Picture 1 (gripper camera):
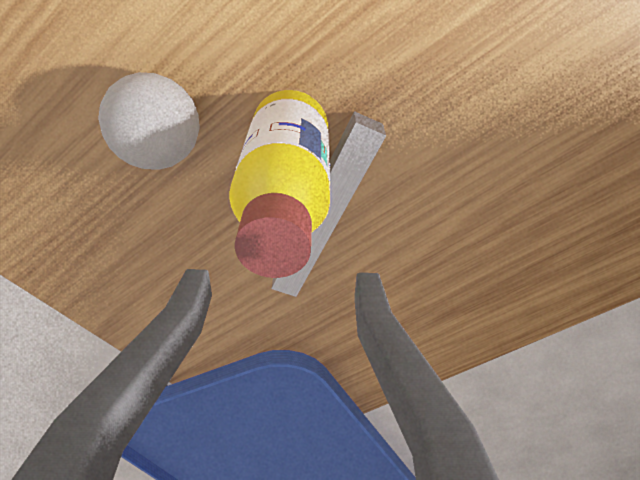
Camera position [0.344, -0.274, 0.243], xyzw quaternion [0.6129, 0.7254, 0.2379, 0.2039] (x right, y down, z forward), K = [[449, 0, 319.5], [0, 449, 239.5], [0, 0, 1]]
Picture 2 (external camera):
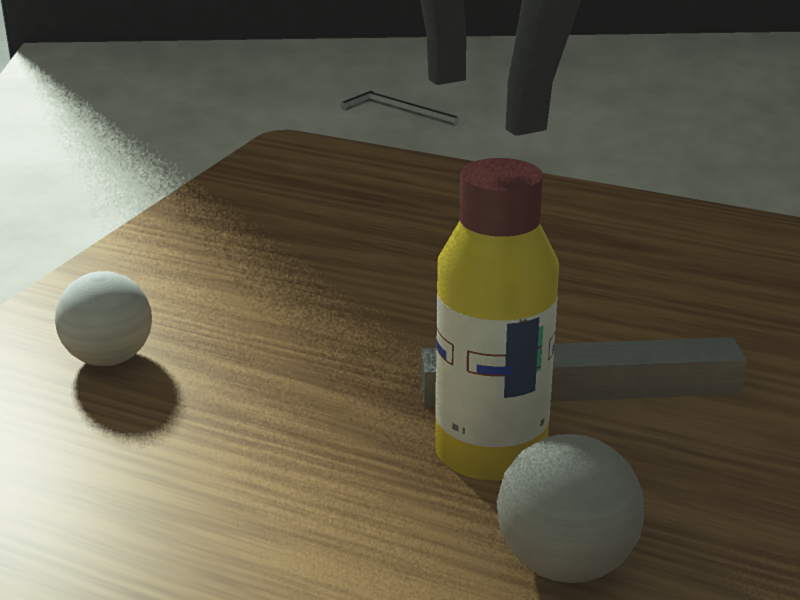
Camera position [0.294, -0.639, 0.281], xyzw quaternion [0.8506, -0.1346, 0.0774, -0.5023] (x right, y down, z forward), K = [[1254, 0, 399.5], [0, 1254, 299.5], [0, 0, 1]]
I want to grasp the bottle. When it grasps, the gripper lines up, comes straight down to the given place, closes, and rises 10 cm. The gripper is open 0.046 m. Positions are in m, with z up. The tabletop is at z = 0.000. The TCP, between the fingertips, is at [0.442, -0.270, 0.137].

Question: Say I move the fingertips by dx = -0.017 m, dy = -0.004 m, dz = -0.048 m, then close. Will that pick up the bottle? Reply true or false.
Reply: false

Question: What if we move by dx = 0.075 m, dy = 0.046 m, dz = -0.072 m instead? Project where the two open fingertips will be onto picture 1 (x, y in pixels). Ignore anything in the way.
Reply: [318, 305] and [401, 307]

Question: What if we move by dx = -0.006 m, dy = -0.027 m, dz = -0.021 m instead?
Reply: [141, 219] and [276, 222]
